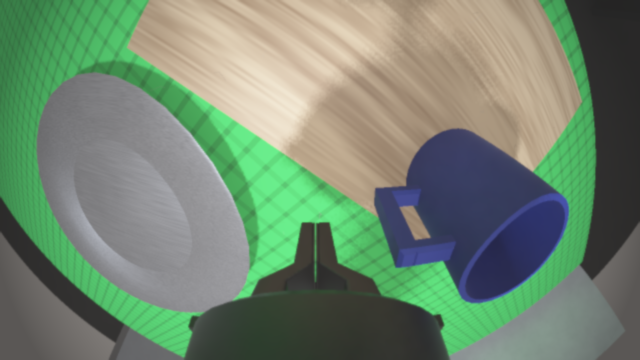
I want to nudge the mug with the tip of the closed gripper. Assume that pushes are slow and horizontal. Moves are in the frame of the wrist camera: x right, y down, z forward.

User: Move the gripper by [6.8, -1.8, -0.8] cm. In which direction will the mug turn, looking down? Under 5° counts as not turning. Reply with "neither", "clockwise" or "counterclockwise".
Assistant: clockwise

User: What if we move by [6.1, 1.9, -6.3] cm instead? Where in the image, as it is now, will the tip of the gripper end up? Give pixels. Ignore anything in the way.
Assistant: [496, 325]

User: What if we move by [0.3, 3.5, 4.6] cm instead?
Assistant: [321, 271]

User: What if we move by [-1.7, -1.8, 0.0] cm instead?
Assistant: [281, 203]

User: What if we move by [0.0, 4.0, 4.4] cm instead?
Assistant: [316, 279]
